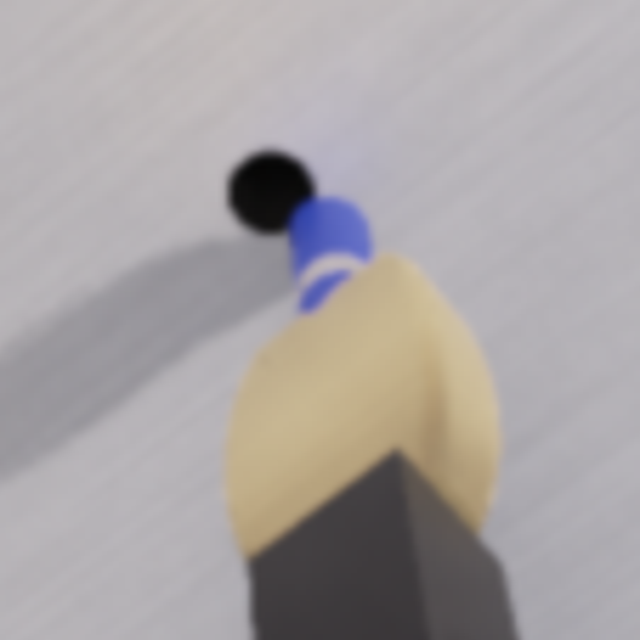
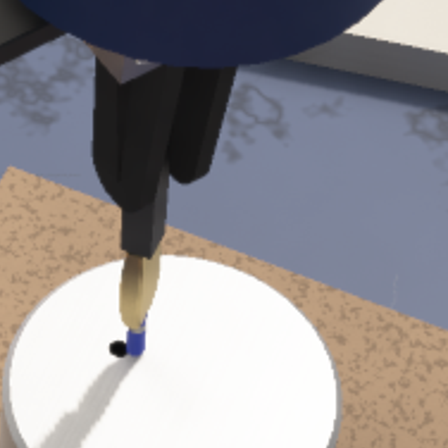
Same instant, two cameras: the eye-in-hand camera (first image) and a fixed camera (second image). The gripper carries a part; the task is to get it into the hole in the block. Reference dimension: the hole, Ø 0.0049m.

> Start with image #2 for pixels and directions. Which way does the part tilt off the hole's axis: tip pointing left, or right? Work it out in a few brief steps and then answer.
Tip at (135, 349)
30 mm back along its center line: (140, 267)
If it were straight, that would be at (144, 272)
The difference has a component of 4.7 px left
At about 4.5 px/mm, that's 4.7 / 4.5 = 1.0 mm
Its back end leans asin(1.0 / 30) = 2° that way, so its tip points right
Answer: Right

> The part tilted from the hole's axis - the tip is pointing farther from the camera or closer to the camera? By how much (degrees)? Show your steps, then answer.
If it were straight, the part would be seen about 35° from end-on
It's seen about 37° from end-on
Its back end leans 37 - 35 = 2° farther from the camera, so its tip points closer to the camera
Answer: 2 deg closer
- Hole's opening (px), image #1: (271, 193)
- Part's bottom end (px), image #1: (329, 234)
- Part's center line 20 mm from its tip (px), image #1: (350, 382)
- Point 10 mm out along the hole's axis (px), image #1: (279, 270)
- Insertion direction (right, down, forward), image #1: [-0.10, -0.62, 0.78]
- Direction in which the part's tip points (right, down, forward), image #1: [-0.09, -0.57, 0.81]
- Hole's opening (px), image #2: (118, 348)
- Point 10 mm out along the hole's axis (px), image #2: (121, 323)
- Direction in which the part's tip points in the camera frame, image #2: [-0.01, 0.62, 0.78]
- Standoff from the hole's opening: 0.7 mm
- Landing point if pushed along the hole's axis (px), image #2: (135, 350)
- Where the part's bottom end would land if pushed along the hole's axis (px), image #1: (329, 229)
